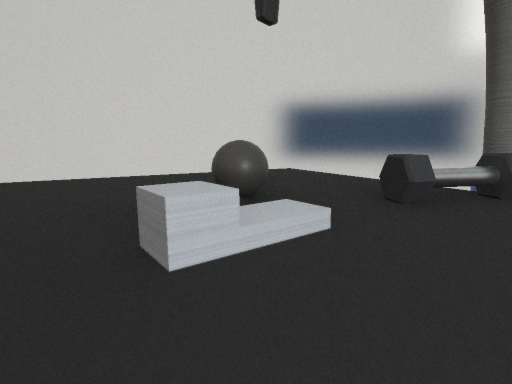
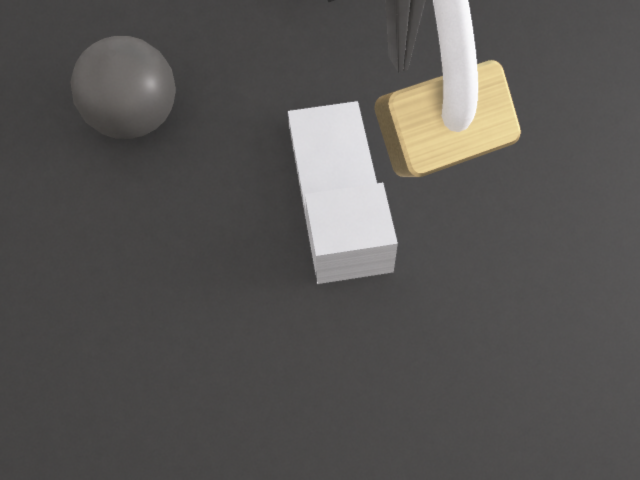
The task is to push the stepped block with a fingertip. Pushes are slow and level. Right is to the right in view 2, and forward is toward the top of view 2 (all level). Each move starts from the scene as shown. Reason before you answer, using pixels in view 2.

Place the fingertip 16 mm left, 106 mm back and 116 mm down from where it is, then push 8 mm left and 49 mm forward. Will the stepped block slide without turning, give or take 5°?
Center of mass: (342, 200)
Path: (368, 315) to (353, 248)
The line of the push goes through the center of mass.
That leaves almost no lever to turn it.
Answer: Yes

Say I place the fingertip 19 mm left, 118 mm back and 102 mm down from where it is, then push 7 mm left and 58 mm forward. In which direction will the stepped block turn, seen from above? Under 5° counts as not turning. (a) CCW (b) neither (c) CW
Center of mass: (342, 200)
Path: (365, 323) to (352, 241)
The line of the push goes through the center of mass.
That leaves almost no lever to turn it.
Answer: b

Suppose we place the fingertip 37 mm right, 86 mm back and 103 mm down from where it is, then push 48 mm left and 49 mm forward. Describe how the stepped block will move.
Center of mass: (342, 200)
Path: (451, 277) to (373, 211)
The line of the push goes through the center of mass.
The fingertip meets that side 55° from head-on, so it slides along it, and the force ends up left of the center of mass.
That turns it clockwise.
Answer: It slides, and turns clockwise by about 10° (seen from above).
